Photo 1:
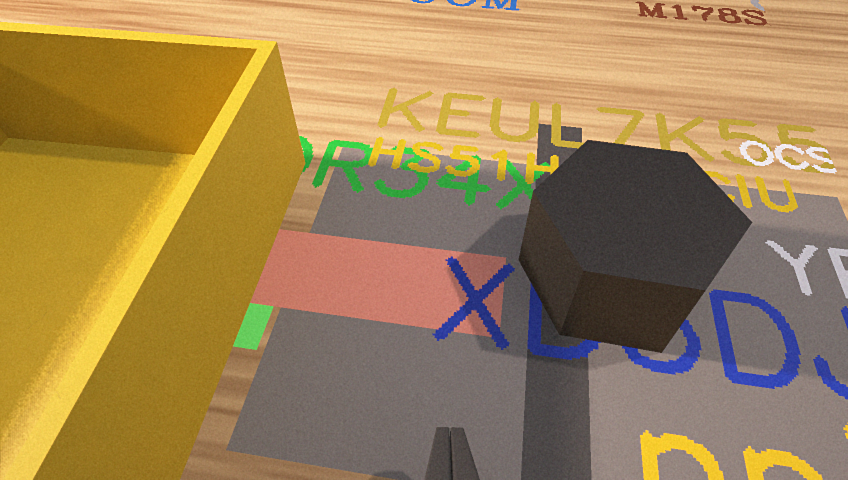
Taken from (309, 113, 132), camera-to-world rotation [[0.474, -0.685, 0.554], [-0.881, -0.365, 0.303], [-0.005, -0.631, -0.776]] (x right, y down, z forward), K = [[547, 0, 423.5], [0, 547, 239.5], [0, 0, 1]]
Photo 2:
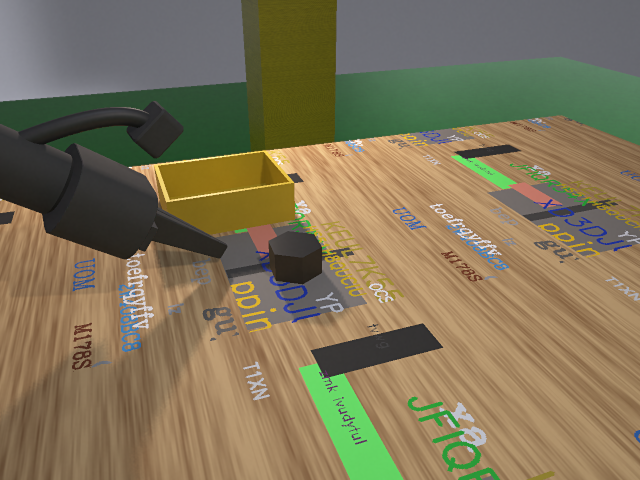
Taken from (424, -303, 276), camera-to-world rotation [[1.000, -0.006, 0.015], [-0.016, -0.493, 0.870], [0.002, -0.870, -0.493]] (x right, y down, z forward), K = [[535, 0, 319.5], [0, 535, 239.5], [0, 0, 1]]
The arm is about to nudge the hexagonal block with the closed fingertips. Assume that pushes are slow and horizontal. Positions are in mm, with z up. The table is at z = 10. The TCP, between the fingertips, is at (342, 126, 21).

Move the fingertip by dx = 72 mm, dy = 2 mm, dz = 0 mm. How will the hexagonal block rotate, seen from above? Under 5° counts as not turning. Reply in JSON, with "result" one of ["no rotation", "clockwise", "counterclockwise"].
{"result": "clockwise"}

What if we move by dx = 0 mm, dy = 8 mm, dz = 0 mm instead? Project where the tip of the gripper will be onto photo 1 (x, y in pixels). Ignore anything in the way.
(413, 437)

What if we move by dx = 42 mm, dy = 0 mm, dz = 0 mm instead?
(527, 298)
